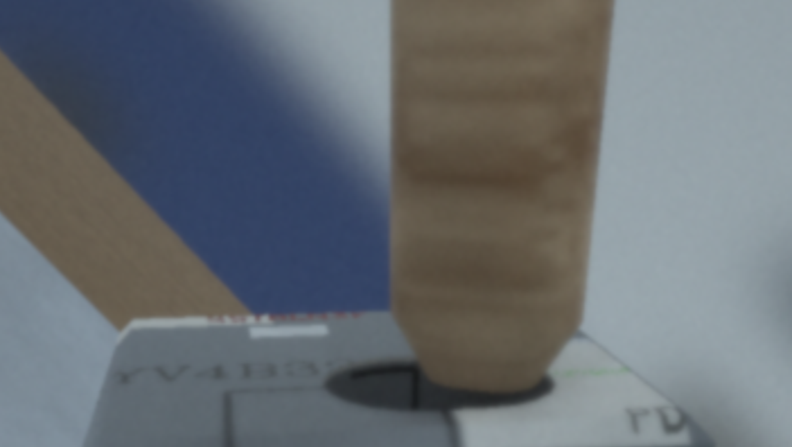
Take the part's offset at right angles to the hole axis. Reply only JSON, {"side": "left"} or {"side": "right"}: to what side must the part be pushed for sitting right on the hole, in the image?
{"side": "left"}
